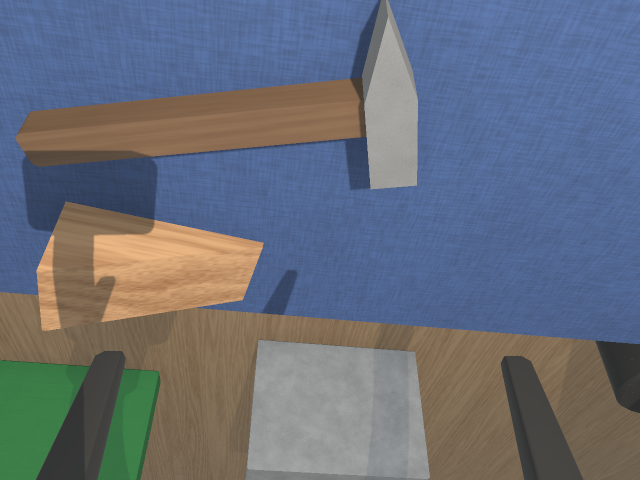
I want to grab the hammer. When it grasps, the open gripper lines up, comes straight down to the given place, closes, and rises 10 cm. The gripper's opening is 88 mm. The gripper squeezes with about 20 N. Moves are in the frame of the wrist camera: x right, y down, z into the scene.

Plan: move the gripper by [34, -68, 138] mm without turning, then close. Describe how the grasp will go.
It's held firmly, and lifts cleanly.

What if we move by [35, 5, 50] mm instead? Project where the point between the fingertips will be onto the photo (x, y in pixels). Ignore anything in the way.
[423, 339]

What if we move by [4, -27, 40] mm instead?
[327, 240]

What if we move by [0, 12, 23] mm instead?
[316, 383]

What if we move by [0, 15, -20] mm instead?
[312, 453]
